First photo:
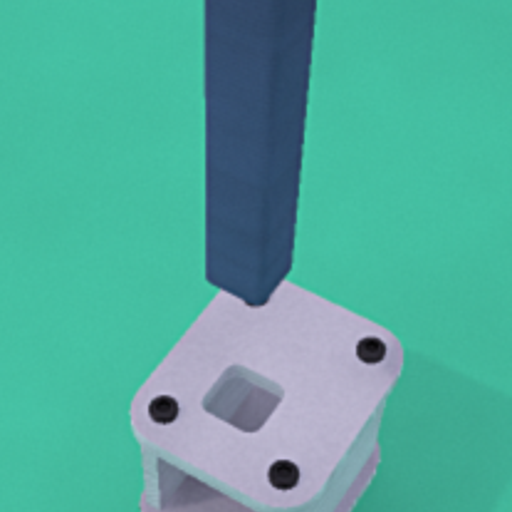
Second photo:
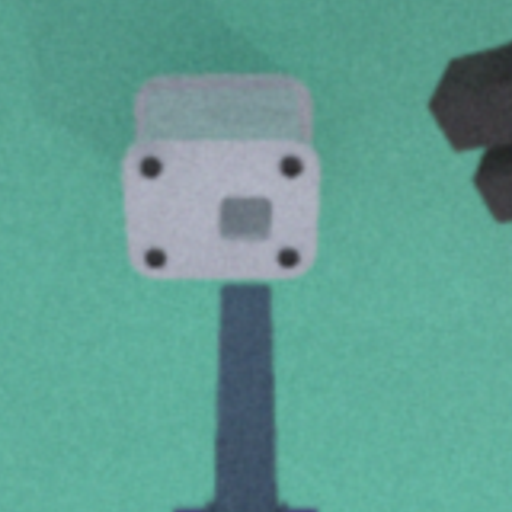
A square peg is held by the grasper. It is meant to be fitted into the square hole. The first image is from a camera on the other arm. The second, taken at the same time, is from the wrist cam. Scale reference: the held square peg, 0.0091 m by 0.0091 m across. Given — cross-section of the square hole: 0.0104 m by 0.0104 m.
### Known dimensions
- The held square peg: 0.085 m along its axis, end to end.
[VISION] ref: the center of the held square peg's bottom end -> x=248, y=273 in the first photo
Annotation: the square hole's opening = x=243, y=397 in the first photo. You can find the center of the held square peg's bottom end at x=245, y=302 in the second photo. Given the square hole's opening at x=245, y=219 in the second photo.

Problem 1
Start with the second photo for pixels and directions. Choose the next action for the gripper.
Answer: It's lined up and straight, so push it straight in.

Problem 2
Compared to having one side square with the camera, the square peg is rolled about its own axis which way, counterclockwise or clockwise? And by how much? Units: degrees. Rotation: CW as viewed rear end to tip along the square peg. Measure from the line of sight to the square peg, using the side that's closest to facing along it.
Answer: 0 degrees
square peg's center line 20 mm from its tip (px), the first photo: x=253, y=160
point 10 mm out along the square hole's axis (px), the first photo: x=244, y=358
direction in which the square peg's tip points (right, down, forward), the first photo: [0.02, 0.55, 0.83]
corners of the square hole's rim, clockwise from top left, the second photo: x=218, y=197, x=272, y=197, x=271, y=241, x=219, y=241
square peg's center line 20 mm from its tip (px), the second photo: x=245, y=373
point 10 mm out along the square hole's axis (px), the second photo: x=245, y=246
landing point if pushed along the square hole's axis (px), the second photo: x=245, y=219
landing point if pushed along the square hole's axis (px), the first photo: x=243, y=397
